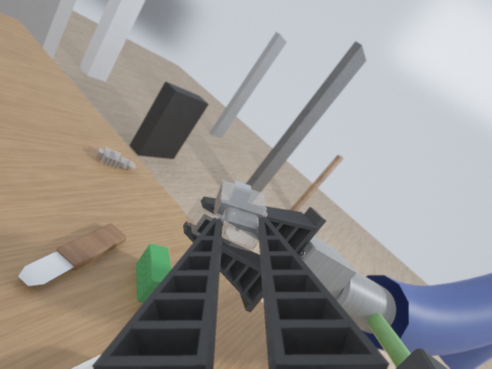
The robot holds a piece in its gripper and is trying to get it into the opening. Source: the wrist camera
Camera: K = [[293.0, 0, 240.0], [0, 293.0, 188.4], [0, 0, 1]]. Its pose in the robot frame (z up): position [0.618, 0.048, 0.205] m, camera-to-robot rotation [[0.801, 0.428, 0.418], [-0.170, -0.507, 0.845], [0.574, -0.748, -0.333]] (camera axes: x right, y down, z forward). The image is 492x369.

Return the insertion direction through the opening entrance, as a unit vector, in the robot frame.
[0.00, 0.99, -0.15]

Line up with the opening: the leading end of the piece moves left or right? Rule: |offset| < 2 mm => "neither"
left

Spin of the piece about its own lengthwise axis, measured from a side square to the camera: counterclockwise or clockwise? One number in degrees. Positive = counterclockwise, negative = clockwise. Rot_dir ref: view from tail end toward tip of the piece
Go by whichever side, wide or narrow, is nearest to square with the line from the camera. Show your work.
Across its tip, its midline runs from [232, 187] to [247, 192]
Square to the camera, that would run from [232, 189] to [247, 189]
So it's rolled about 21° clockwise
Answer: -21

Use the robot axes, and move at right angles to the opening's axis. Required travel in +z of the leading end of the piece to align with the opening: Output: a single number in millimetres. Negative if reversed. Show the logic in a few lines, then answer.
Move right ≈ -27.9 mm, along [0.59, 0.12, 0.80]
Move away from the camera ≈ 17.2 mm, along [0.81, -0.09, -0.58]
z: -27.9 × 0.8 + 17.2 × -0.58 = -32.3 mm
Answer: -32.3

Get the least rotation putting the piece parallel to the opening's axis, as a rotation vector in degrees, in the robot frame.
[-13, 1, 8]

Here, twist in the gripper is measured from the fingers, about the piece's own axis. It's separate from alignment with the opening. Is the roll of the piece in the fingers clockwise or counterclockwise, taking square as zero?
clockwise

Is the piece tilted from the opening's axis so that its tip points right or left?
right

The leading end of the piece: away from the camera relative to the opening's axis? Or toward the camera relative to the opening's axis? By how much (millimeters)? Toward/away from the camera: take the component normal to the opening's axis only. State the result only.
toward, 17.2 mm

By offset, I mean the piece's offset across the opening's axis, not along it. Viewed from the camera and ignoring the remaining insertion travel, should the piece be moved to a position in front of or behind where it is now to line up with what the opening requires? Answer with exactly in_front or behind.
behind

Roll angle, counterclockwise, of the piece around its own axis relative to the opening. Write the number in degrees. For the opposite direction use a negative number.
17

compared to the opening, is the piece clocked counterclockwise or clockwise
counterclockwise
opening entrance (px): [207, 228]
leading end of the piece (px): [240, 189]
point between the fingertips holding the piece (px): [240, 225]
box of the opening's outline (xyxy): [196, 218, 219, 238]
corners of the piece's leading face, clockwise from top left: [235, 180], [250, 185], [244, 198], [230, 193]
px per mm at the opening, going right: 1.6
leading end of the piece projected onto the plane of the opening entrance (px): [239, 188]
